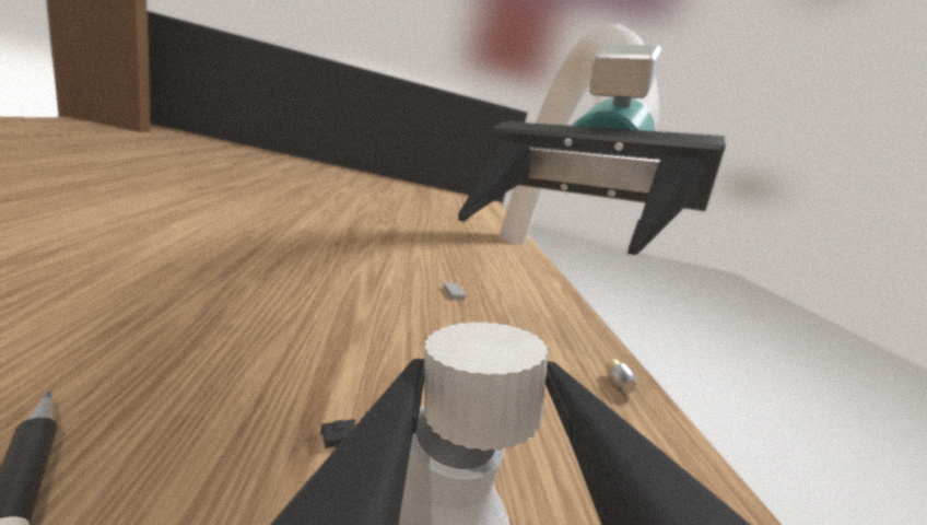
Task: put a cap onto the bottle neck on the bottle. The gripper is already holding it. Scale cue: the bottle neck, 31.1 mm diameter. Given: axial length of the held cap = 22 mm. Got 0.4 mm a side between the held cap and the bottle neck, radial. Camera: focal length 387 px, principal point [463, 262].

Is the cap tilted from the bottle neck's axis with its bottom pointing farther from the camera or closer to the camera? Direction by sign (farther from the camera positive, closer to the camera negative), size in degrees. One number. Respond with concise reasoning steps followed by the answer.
If it were straight, the cap would be seen about 52° from end-on
It's seen about 57° from end-on
Its upper end leans 57 - 52 = 5° farther from the camera, so its bottom points closer to the camera
So: -5

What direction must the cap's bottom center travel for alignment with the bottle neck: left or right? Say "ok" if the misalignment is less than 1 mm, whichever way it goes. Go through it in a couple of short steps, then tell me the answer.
Bottom at [482, 410], bottle neck at [456, 434]
Gap along the axis ≈ 9.3 mm
Pushed straight on, it lands at [475, 433]
Its miss has a component of 18.4 px right
Scale that way ≈ 3.22 px/mm
Offset = 18.4 / 3.22 = 5.7 mm
So: left

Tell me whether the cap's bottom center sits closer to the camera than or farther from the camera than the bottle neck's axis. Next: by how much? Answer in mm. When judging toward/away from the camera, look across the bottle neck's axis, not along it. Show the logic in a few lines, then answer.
Bottom at [482, 410], bottle neck at [456, 434]
Gap along the axis ≈ 9.3 mm
Pushed straight on, it lands at [475, 433]
Its miss has a component of 7.2 px farther from the camera
Scale that way ≈ 2.29 px/mm
Offset = 7.2 / 2.29 = 3.1 mm
So: farther, 3.1 mm

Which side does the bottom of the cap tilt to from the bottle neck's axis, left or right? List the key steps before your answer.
Bottom at [482, 410]
20 mm back along its center line: [485, 350]
If it were straight, that would be at [499, 355]
The difference has a component of 15.3 px left
At about 3.42 px/mm, that's 15.3 / 3.42 = 4.5 mm
Its upper end leans asin(4.5 / 20) = 13° that way, so its bottom points right
So: right
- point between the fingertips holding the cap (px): [483, 365]
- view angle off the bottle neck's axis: 48 degrees
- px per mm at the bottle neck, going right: 3.2
